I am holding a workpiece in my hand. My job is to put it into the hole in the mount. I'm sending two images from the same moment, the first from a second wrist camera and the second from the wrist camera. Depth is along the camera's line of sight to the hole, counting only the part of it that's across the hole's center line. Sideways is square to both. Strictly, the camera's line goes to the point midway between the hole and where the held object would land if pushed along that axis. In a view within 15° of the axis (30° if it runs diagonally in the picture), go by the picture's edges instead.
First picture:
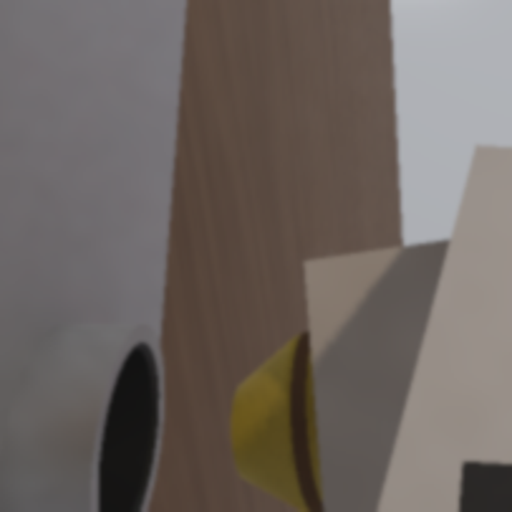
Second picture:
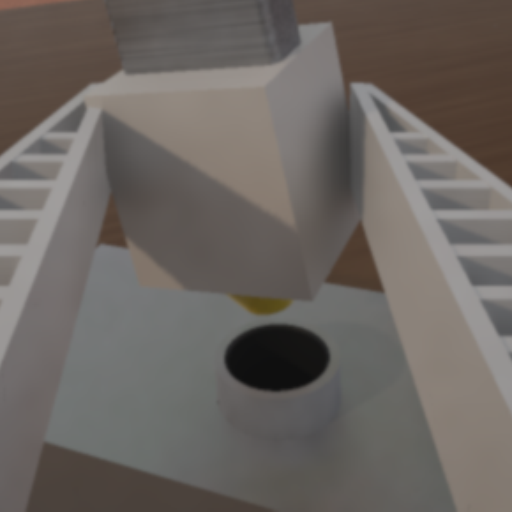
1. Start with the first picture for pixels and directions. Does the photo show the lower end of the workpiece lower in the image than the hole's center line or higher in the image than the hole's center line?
Higher
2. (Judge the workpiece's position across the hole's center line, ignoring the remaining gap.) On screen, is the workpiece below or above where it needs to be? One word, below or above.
above
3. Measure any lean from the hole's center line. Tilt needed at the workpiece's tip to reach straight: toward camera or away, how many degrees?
Toward, 5°
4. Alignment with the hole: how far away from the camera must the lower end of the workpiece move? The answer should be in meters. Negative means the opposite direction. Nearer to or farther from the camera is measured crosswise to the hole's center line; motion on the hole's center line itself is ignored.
-0.0001
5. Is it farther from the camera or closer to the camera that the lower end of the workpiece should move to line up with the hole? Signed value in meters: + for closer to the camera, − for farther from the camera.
0.0001
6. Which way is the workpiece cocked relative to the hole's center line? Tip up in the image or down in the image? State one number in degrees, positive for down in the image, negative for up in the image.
8
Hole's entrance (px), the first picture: (131, 441)
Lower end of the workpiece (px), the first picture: (244, 430)
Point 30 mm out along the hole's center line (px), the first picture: (425, 439)
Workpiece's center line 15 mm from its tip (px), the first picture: (388, 408)
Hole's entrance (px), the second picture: (276, 355)
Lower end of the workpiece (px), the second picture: (269, 299)
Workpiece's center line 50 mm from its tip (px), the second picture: (203, 27)
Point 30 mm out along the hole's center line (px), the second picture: (268, 204)
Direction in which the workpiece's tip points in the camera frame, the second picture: [0.22, 0.92, 0.31]
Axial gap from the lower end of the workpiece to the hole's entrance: 0.0113 m
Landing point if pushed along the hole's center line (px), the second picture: (272, 353)
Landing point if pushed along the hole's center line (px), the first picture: (132, 431)
